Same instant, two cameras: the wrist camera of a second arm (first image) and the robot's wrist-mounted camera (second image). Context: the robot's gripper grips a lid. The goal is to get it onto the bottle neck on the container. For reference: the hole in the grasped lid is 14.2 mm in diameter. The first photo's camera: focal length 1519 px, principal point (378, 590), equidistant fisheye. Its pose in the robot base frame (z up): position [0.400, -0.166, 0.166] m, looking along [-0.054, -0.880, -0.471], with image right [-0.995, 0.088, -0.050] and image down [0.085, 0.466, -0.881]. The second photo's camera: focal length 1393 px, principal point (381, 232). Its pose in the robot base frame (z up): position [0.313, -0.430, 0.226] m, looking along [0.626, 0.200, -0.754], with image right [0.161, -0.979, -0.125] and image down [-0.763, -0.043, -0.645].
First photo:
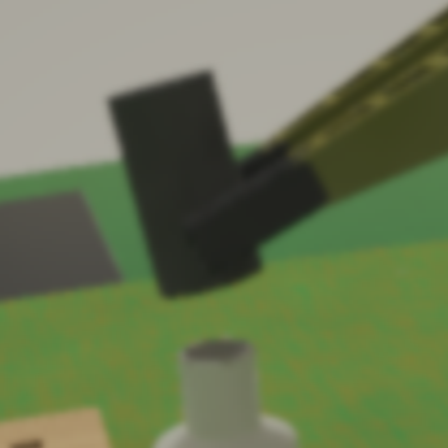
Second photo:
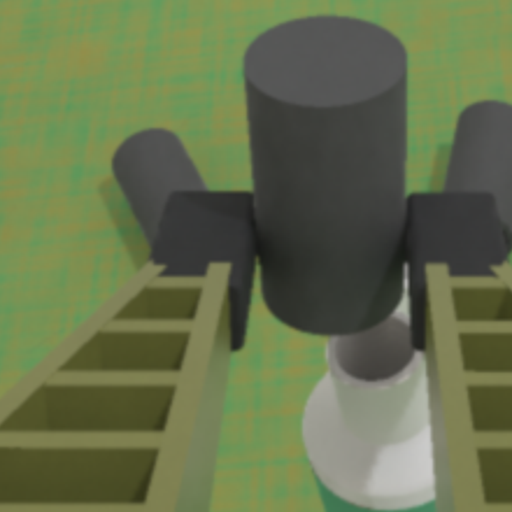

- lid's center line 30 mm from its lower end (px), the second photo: (325, 72)
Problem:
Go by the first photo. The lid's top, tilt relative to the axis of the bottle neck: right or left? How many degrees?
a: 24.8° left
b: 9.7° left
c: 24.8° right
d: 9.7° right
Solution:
b
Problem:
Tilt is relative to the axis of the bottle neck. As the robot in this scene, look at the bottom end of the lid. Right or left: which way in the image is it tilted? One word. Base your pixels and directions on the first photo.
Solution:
right
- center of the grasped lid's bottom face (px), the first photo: (212, 282)
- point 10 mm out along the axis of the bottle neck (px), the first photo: (210, 289)
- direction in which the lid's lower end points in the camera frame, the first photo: [0.23, 0.89, 0.39]
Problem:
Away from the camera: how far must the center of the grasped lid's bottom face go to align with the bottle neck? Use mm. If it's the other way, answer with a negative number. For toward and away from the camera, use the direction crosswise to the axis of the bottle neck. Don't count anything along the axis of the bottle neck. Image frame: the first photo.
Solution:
3.4
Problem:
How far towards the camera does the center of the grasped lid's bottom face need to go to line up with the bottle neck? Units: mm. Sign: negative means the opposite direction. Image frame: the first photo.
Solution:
-3.4
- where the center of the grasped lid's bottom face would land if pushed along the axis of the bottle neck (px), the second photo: (348, 348)
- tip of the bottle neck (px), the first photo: (216, 350)
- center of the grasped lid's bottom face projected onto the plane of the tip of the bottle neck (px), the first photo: (218, 357)
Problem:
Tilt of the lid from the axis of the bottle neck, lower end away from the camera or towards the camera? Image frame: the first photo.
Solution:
towards
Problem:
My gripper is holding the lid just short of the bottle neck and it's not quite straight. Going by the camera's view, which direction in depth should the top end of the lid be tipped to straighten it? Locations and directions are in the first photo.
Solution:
Toward the camera
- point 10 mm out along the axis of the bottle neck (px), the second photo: (364, 297)
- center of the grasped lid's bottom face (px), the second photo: (333, 287)
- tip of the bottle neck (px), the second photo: (375, 347)
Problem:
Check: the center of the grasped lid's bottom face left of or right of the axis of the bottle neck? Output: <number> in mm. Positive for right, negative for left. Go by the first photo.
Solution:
0.3
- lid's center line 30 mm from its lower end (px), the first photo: (161, 93)
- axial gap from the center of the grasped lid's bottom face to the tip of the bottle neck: 12.2 mm
